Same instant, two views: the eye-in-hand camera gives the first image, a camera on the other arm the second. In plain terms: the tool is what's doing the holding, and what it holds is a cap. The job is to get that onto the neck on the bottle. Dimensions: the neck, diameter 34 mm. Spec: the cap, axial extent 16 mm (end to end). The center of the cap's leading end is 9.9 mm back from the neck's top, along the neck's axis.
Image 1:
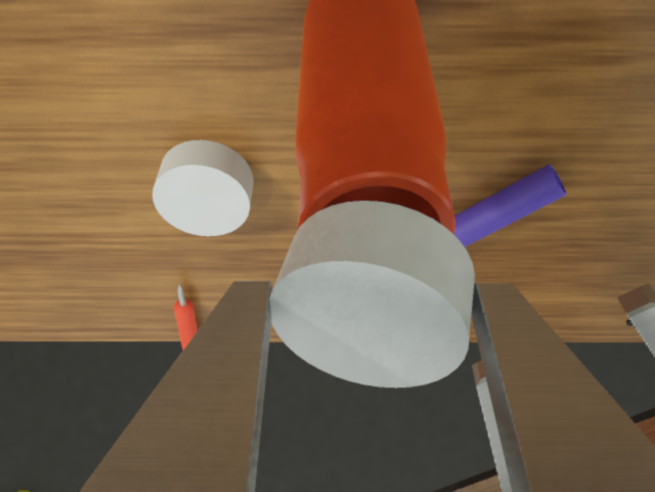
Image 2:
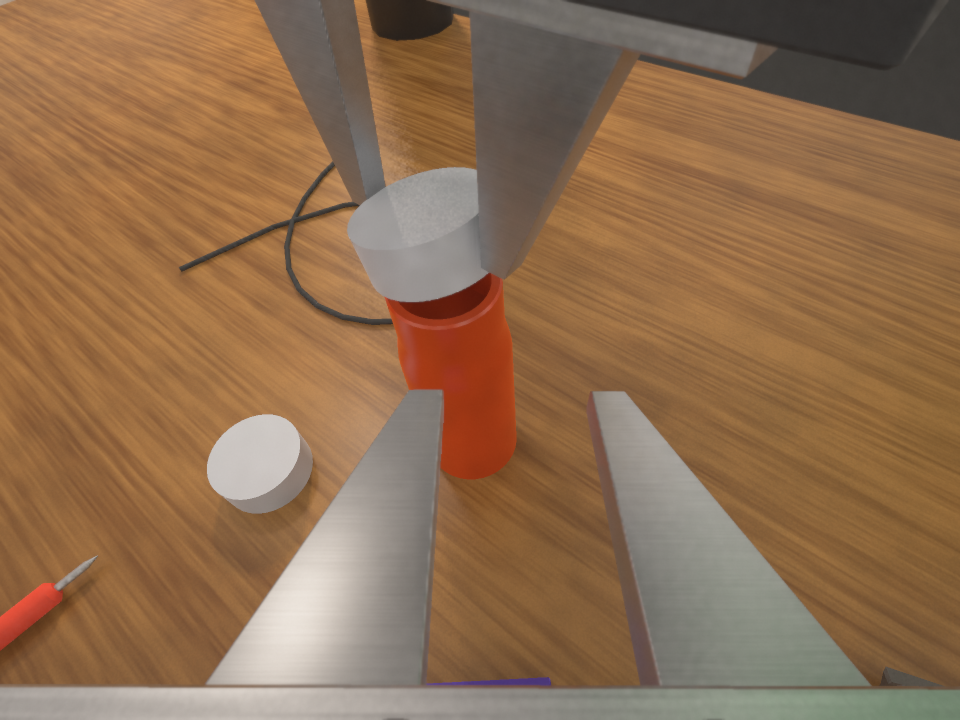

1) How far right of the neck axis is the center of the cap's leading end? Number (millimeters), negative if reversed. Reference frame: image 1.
0
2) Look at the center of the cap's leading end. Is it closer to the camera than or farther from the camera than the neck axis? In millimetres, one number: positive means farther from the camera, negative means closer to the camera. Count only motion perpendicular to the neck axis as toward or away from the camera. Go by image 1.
0
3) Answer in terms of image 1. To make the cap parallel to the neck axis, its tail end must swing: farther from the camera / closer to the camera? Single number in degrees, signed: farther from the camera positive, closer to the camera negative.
2.3
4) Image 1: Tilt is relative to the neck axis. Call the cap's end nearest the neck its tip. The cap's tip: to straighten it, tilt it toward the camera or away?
Toward, by 2.3°.
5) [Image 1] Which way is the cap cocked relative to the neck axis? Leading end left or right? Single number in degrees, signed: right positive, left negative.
13.5
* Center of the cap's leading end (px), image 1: [380, 270]
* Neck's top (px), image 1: [376, 234]
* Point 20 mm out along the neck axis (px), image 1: [381, 309]
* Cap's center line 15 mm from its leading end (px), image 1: [365, 329]
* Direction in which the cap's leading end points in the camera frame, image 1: [0.24, -0.70, 0.67]
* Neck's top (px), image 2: [442, 282]
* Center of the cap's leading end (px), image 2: [437, 257]
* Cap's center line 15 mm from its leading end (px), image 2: [419, 207]
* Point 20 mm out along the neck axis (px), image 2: [432, 226]
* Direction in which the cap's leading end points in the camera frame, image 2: [0.25, 0.69, 0.68]
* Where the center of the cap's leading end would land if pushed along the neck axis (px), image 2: [442, 283]
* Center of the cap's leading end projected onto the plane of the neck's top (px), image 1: [377, 235]
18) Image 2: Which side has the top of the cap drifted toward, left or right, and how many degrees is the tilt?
Left, 8.4°
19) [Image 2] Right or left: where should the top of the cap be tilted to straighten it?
right
